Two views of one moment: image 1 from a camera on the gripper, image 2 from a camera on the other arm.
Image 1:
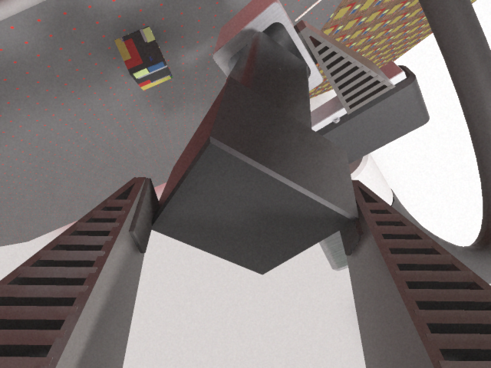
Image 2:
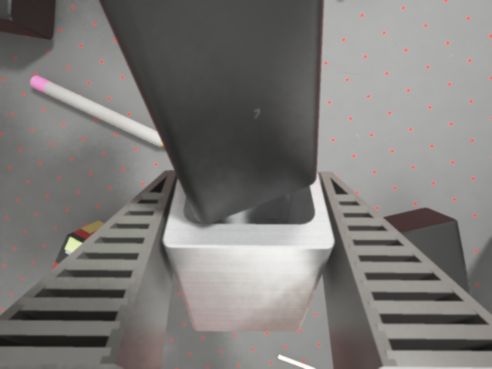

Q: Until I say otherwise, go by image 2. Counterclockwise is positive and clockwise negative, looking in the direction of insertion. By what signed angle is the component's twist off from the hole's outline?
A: +20°
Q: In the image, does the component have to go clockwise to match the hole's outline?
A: Yes.
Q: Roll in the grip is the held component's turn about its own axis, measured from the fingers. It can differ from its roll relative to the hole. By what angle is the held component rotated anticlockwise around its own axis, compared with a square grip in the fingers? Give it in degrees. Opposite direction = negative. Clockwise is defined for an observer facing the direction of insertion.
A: -31
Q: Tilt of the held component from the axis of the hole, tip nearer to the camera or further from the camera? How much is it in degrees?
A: Further, 1°
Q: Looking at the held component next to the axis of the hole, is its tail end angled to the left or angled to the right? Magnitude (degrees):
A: Left, 9°
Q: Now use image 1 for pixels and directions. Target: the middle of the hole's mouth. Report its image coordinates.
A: (269, 68)
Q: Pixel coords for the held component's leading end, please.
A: (266, 73)
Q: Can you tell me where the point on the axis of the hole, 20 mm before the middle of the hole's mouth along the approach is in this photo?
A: (271, 81)
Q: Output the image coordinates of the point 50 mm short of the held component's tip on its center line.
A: (259, 121)
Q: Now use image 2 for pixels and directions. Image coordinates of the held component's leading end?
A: (241, 166)
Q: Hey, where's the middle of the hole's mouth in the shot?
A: (249, 176)
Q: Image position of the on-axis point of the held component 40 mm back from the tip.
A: (213, 35)
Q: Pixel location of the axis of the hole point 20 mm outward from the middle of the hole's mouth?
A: (250, 125)
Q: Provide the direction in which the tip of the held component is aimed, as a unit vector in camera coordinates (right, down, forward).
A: [0.15, 0.69, 0.71]
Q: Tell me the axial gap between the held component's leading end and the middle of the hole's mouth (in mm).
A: 4.3 mm
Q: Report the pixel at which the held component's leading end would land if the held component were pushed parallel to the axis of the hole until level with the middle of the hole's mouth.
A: (241, 176)
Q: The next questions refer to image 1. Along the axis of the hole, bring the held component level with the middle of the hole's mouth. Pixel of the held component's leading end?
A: (265, 71)
